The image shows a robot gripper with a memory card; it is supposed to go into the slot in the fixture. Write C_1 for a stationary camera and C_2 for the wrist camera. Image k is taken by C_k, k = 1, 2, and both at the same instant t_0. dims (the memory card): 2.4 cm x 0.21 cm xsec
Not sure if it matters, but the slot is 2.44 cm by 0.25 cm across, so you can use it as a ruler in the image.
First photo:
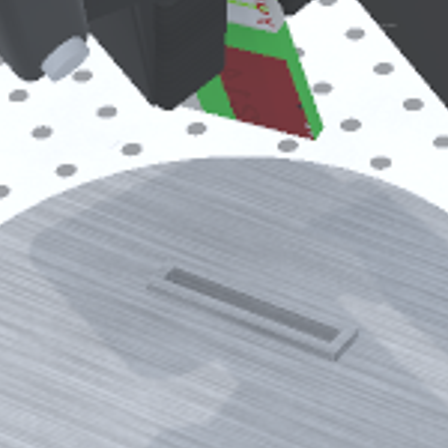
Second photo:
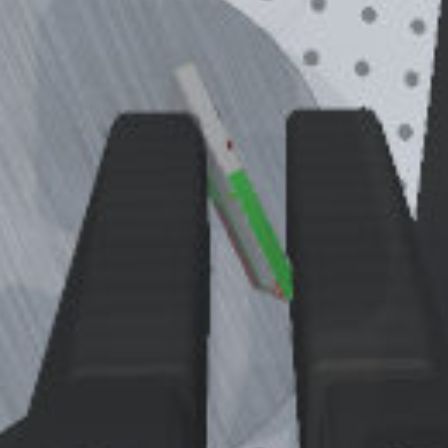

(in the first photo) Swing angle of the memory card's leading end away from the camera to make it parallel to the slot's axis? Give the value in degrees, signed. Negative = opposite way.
-7
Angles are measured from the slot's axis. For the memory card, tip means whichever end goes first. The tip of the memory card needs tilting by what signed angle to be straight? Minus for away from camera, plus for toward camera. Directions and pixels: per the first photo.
+7°
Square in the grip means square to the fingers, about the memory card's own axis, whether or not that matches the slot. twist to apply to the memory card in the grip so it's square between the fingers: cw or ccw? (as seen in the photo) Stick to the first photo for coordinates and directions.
cw
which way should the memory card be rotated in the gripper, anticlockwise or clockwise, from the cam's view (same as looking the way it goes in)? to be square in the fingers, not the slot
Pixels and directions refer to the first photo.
clockwise
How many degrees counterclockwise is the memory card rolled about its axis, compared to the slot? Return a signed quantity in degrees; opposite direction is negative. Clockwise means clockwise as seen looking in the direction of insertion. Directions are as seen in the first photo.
1
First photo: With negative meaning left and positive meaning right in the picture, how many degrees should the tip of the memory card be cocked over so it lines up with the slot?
-11°
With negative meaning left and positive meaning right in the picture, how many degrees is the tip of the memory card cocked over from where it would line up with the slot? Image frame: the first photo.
11°
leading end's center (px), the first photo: (232, 113)
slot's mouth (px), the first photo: (250, 304)
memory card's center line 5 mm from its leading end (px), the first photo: (221, 83)
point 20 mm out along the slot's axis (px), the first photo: (239, 175)
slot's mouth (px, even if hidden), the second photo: (156, 200)
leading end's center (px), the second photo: (216, 192)
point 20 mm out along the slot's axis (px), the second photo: (195, 194)
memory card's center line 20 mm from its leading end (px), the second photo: (229, 186)
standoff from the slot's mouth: 29 mm
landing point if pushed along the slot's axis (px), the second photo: (155, 200)
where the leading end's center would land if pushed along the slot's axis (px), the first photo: (250, 305)
